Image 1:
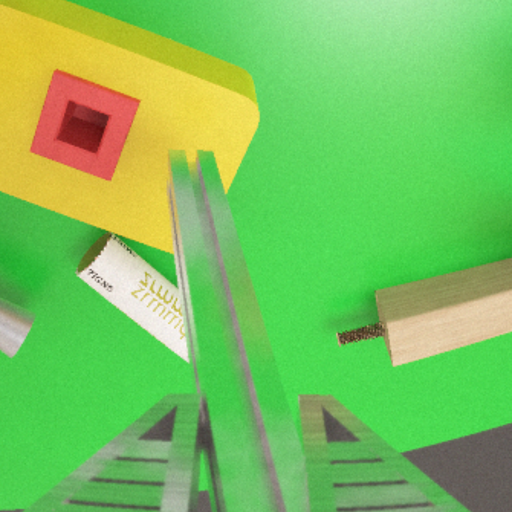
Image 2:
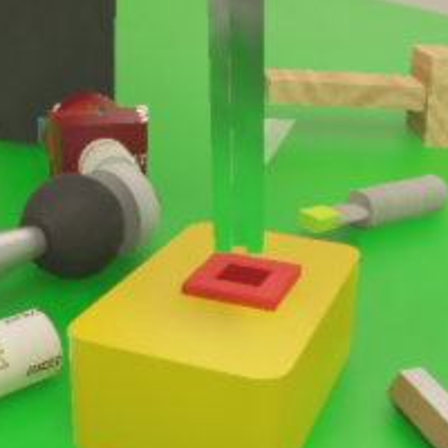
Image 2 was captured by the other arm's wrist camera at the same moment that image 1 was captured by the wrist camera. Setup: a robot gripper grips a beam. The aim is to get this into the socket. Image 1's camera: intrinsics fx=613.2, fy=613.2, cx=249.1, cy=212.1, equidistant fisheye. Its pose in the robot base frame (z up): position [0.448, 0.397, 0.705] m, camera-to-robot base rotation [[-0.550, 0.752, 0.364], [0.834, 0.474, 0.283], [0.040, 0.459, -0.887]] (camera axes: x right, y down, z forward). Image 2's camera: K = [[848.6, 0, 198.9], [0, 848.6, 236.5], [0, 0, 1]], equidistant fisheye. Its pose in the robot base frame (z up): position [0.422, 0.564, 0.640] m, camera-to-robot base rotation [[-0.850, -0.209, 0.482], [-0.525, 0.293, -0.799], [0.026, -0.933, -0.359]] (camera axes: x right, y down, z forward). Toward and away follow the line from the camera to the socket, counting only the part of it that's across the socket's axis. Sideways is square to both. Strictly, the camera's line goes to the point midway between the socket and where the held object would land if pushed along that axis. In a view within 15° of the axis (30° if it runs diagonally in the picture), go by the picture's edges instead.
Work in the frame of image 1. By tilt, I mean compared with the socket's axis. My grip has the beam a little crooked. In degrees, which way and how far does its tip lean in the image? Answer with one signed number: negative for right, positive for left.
8°
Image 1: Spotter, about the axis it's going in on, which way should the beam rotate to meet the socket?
Clockwise
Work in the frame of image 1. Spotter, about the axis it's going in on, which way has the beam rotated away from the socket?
Counterclockwise
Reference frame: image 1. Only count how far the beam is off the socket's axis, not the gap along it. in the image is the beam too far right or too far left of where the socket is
too far right
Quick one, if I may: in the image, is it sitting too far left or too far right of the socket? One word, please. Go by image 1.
right
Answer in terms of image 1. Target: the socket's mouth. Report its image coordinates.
[82, 128]
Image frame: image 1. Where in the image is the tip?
[189, 169]
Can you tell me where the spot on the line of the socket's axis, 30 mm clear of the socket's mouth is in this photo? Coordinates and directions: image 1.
[53, 175]
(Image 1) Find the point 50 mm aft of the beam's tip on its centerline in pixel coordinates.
[218, 310]
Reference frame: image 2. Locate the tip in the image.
[239, 241]
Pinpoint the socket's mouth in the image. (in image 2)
[243, 273]
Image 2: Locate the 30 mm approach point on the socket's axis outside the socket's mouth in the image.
[249, 155]
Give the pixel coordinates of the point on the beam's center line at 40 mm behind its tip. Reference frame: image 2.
[237, 53]
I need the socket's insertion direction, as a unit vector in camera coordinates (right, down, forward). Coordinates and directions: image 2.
[-0.03, 0.93, 0.36]
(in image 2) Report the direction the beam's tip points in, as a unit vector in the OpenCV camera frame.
[0.03, 0.88, 0.48]
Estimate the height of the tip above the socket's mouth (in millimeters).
19.5 mm
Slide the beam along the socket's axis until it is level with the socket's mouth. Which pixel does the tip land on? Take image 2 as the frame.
[235, 326]
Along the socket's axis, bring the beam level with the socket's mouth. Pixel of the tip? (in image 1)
[193, 139]
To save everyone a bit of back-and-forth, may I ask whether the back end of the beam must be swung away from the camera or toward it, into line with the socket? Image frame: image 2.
Away
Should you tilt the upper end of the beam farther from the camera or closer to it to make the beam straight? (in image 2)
farther
